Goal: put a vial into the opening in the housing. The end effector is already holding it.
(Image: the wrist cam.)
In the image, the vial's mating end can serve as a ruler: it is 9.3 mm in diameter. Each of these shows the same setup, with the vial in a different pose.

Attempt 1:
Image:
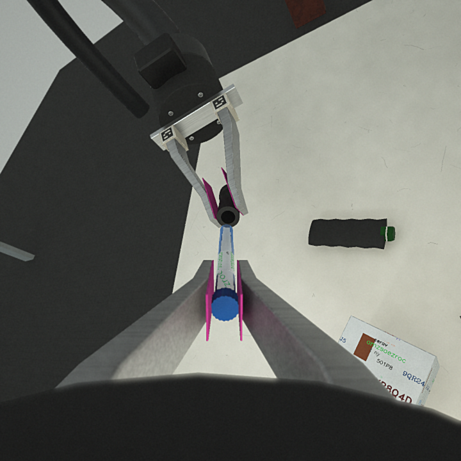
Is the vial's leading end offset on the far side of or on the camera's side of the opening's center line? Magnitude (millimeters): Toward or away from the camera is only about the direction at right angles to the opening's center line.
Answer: camera's side, 1 mm
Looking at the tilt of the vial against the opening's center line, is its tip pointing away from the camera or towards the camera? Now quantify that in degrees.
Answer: away, 7.6 degrees
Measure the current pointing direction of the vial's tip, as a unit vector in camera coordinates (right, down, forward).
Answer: [-0.01, -0.30, 0.95]
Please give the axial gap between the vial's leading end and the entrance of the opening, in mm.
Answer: 26 mm

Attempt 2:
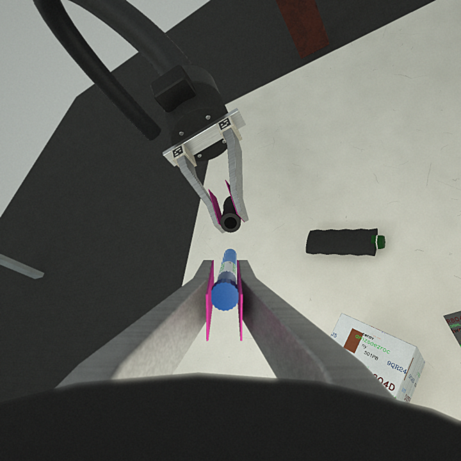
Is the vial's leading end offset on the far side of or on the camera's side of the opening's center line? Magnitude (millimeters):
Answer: far side, 4 mm
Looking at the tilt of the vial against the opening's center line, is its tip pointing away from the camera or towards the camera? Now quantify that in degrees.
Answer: away, 16.5 degrees
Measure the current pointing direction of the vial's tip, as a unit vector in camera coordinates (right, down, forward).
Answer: [0.02, -0.07, 1.00]
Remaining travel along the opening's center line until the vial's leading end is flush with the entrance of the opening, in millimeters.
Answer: Can't tell exactly at this size: roughly 42 to 70 mm. A closer look would help.

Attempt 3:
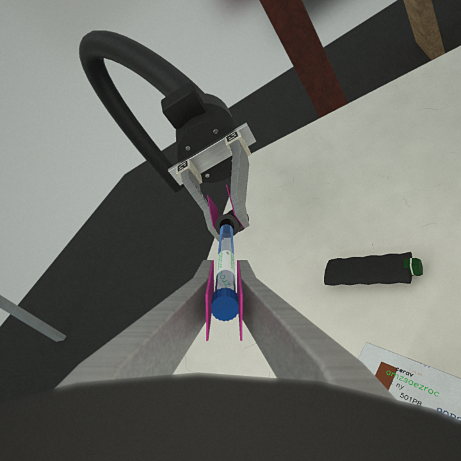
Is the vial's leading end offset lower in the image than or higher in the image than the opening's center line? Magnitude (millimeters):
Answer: lower, 1 mm
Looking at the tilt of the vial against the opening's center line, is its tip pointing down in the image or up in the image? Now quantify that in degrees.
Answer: up, 10.8 degrees
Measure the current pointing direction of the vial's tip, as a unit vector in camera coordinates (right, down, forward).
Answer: [-0.01, -0.30, 0.95]
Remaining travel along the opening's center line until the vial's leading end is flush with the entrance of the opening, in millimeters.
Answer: Can't tell exactly from nearly end-on: roughly 1 to 26 mm. A side view would help.

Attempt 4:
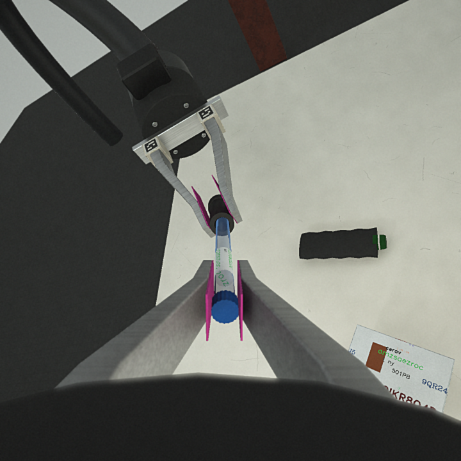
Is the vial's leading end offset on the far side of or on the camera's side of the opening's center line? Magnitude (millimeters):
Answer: camera's side, 4 mm
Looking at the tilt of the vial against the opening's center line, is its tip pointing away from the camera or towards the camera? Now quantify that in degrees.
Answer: towards, 2.7 degrees
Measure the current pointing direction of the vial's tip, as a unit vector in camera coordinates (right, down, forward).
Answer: [-0.04, -0.36, 0.93]
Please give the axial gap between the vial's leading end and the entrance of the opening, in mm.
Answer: 9 mm

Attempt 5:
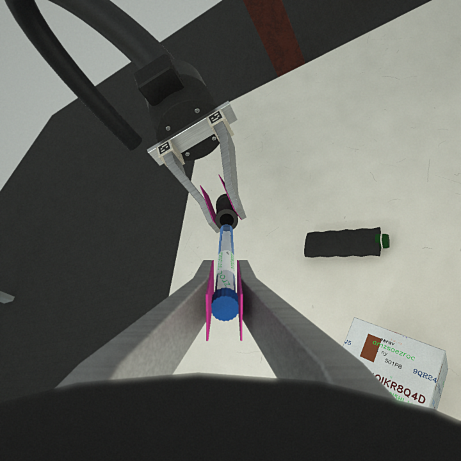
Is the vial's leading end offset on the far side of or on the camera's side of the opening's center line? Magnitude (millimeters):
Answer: 0 mm
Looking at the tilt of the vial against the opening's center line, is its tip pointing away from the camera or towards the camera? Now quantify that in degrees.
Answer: 0.0 degrees
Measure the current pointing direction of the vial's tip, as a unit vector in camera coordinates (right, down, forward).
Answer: [-0.01, -0.30, 0.95]
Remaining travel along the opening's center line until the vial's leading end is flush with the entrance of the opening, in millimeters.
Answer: Can't tell exactly at this size: roughly 13 to 38 mm. A closer look would help.

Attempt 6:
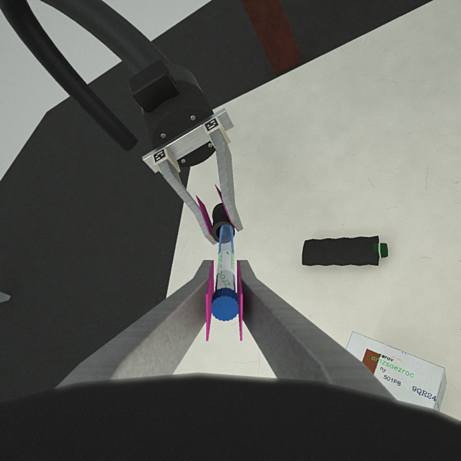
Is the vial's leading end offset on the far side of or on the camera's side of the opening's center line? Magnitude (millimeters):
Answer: camera's side, 8 mm
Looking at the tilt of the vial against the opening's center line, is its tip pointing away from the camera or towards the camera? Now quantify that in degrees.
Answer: away, 0.6 degrees
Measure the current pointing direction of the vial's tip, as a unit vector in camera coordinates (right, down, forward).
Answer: [-0.01, -0.30, 0.95]
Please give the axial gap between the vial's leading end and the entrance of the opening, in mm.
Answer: 18 mm

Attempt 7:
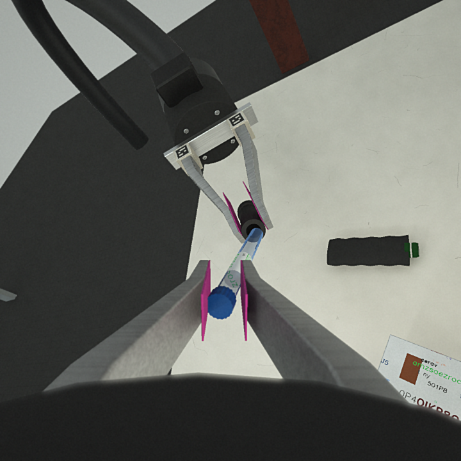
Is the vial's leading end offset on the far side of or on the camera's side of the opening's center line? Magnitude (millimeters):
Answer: camera's side, 1 mm
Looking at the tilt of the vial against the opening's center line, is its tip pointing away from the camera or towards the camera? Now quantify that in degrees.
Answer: away, 5.6 degrees
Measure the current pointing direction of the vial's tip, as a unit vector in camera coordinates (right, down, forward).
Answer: [0.23, -0.26, 0.94]
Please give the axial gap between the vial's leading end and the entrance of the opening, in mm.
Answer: 12 mm
